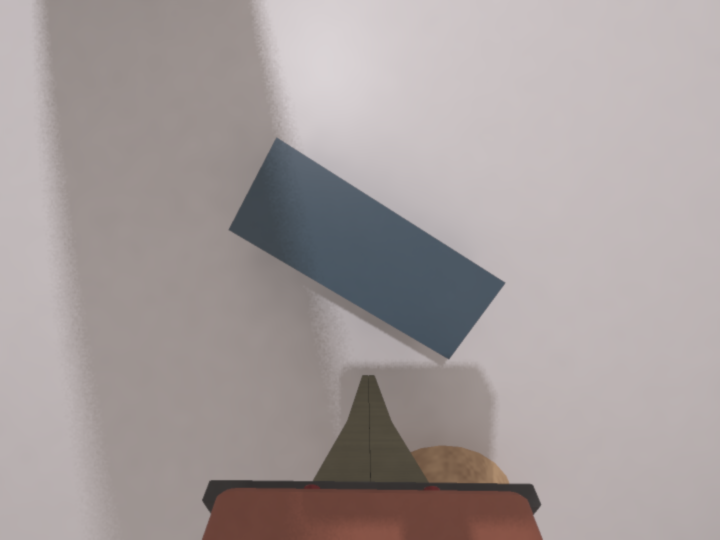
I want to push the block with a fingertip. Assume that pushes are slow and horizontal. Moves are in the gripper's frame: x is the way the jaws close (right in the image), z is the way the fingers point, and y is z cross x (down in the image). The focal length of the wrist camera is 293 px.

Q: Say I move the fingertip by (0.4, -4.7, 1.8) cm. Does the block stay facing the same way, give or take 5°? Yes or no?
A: No

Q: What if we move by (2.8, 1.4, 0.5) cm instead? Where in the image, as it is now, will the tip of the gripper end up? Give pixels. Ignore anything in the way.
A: (425, 389)

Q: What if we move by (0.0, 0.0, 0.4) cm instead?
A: (368, 371)
